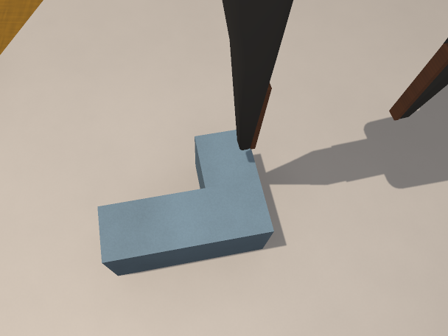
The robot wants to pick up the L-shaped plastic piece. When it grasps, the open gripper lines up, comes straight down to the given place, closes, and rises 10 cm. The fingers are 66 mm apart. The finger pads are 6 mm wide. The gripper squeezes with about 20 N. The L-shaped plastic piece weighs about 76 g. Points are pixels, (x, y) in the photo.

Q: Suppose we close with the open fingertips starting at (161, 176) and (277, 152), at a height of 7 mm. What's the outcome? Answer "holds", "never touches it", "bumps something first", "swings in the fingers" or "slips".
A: holds
